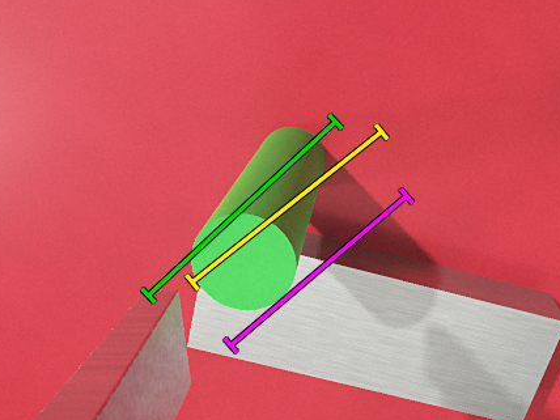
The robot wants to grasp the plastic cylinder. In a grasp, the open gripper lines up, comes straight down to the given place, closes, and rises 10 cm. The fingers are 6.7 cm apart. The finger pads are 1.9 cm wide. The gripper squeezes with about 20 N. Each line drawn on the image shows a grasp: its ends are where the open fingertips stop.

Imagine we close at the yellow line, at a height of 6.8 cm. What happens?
It's held firmly, and lifts cleanly.
